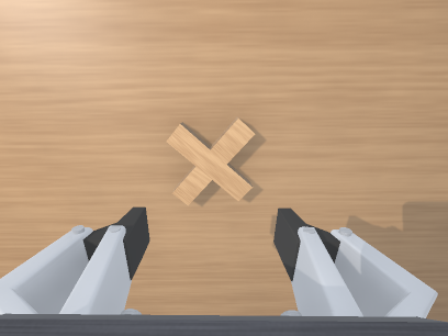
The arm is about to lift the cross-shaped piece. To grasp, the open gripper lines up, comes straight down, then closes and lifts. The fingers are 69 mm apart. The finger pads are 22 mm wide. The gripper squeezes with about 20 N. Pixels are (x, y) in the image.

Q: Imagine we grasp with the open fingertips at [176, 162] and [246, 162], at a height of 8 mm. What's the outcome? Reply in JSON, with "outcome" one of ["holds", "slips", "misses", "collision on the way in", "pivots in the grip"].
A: {"outcome": "holds"}
